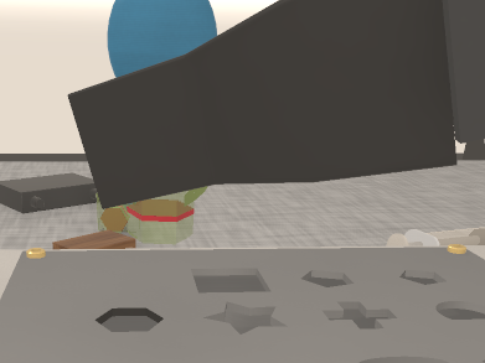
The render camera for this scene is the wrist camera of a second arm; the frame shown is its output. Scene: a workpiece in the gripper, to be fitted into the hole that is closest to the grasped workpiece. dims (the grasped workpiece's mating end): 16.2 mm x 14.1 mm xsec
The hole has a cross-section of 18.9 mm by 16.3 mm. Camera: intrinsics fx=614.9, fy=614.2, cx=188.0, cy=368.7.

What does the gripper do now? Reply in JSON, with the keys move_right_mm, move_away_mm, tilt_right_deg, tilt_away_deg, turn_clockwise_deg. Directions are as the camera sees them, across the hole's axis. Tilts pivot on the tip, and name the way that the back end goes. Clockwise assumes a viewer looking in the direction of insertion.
{"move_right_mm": -8.2, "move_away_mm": 4.2, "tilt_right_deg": -1, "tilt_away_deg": 3, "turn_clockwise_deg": -6}
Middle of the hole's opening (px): [129, 319]
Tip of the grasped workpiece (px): [160, 234]
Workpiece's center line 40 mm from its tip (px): [162, 54]
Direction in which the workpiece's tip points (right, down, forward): [-0.04, 0.86, 0.51]
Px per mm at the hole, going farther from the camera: 1.5
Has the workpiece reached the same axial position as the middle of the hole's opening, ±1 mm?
No
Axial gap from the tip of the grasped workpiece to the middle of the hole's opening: 24 mm
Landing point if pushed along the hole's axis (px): [160, 325]
